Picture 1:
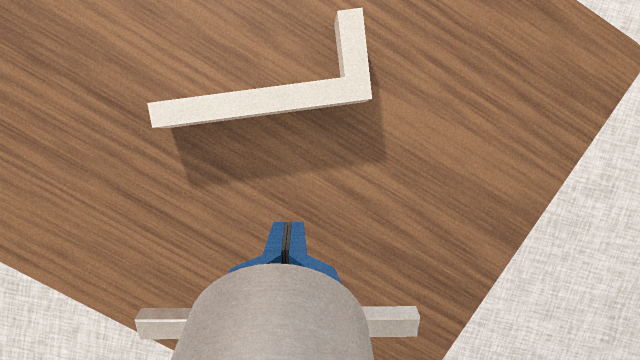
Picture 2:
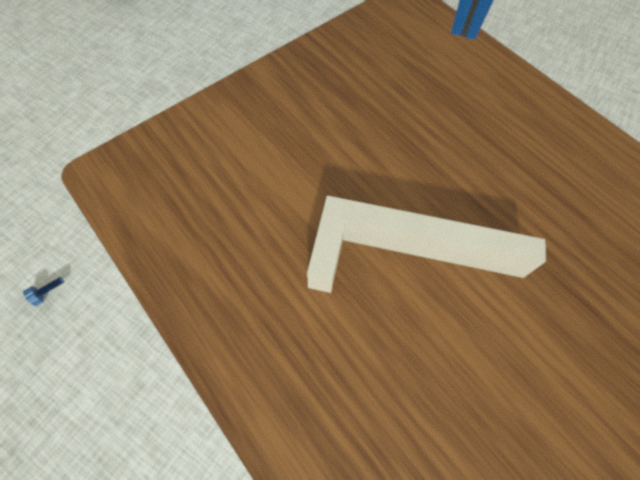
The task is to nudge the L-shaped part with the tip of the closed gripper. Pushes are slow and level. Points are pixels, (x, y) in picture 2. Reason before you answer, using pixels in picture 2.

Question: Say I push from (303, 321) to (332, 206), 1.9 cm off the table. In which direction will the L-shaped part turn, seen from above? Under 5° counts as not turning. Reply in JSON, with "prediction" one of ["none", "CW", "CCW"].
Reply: Center of mass: (405, 241)
Looking along the push, its line passes 6.1 cm left of the center of mass.
Pushing on the left turns it clockwise.
Answer: {"prediction": "CW"}
